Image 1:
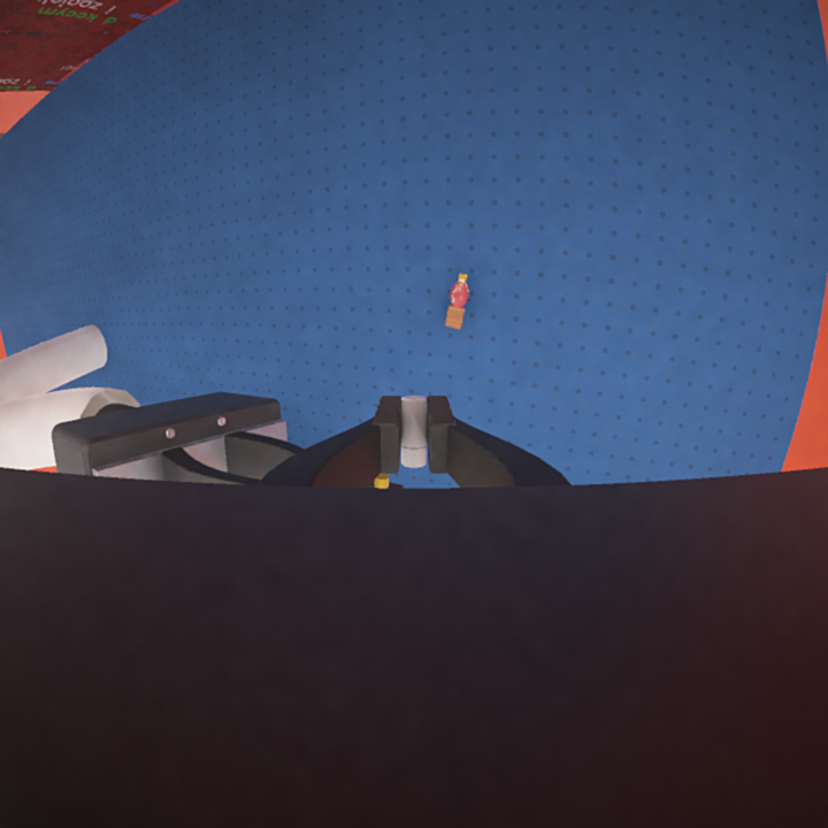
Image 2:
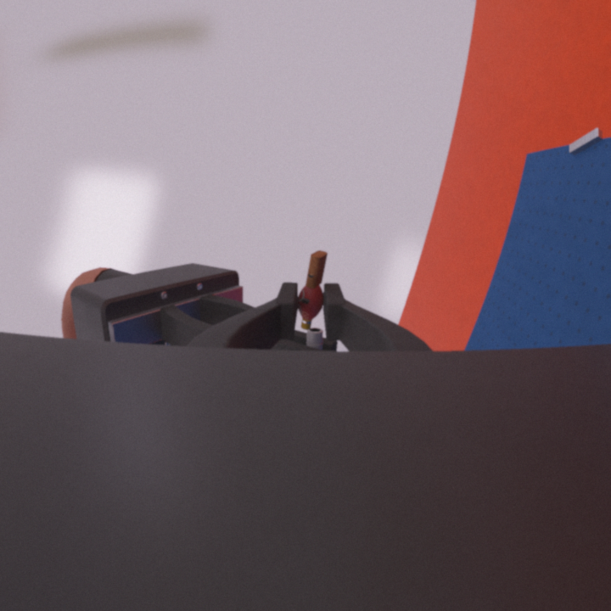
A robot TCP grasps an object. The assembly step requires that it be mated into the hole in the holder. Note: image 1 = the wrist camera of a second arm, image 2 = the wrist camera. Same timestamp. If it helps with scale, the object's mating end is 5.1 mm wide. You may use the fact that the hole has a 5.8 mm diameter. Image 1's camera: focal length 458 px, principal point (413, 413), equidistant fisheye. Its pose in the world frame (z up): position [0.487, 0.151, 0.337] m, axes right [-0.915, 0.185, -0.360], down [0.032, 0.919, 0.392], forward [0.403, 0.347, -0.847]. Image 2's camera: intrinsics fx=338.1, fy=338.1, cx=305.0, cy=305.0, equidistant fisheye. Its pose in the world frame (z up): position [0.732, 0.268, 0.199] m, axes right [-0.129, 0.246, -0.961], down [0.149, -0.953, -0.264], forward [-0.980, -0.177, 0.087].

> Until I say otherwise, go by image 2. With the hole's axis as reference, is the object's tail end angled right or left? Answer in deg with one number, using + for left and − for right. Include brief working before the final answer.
Tip at (305, 327)
30 mm back along its center line: (315, 273)
If it were straight, that would be at (306, 269)
The difference has a component of 9.5 px right
At about 2.08 px/mm, that's 9.5 / 2.08 = 4.6 mm
Its tail end leans asin(4.6 / 30) = 9° that way, so its tip points left
Answer: -9

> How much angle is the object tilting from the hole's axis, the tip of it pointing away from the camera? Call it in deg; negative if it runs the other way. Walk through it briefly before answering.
If it were straight, the object would be seen about 71° from end-on
It's seen about 60° from end-on
Its tail end leans 71 - 60 = 11° towards the camera, so its tip points away from the camera
Answer: 11

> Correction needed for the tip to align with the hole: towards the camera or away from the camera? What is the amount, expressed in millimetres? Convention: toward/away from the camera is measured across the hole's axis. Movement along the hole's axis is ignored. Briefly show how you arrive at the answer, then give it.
Image 2: tip at (305, 327), hole at (315, 330)
Image 1: tip at (382, 476), hole at (413, 464)
Let g be the gap along the axis, d the offset away from image 2's camera, and s the offset to the right in image 2
s ≈ -5.0 mm
In image 2 it looks 1.2 mm out along the axis: 0.94 g + 0.34 d = 1.2
In image 1 it looks -11.5 mm across the axis (right is positive): 0.87 d + 0.49 s = -11.5
Solving: g = 5.0 mm, d = -10.4 mm
Answer: 10.4 mm away

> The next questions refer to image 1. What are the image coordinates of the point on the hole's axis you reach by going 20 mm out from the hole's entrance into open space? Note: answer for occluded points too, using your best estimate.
(413, 515)

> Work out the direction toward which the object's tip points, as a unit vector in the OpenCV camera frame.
[0.09, -0.91, -0.41]

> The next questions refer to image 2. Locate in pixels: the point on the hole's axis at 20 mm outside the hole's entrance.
(315, 294)

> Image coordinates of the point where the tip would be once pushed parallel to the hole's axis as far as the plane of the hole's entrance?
(305, 336)

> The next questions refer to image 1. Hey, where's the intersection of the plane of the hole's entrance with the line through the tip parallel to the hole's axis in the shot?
(381, 463)

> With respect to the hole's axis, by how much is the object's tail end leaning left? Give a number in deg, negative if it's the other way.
4
